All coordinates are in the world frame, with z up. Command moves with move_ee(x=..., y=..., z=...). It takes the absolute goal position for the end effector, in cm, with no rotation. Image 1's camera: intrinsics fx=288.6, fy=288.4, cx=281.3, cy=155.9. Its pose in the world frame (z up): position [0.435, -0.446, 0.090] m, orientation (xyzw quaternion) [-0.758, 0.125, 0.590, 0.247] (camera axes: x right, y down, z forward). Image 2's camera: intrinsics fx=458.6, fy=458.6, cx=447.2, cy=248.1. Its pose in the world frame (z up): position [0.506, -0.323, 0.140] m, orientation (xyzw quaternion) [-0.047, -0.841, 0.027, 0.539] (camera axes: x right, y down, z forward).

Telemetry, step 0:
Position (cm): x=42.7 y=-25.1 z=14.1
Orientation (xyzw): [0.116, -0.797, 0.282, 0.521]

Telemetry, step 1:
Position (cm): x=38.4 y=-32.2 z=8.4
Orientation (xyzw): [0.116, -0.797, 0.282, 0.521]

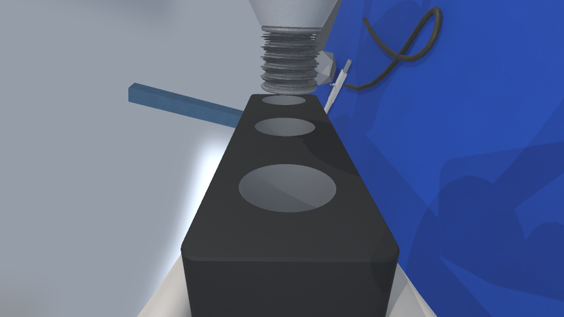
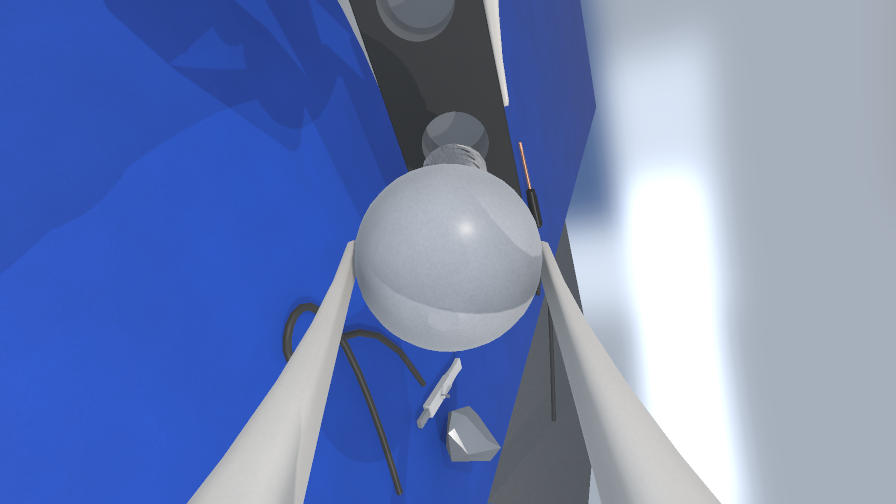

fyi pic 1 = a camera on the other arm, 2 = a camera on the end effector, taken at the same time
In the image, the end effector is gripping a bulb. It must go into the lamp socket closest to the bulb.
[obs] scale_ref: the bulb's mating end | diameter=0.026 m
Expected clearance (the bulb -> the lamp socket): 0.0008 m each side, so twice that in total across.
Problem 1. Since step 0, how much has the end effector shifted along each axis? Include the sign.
x=-4.3 y=-7.1 z=-5.7
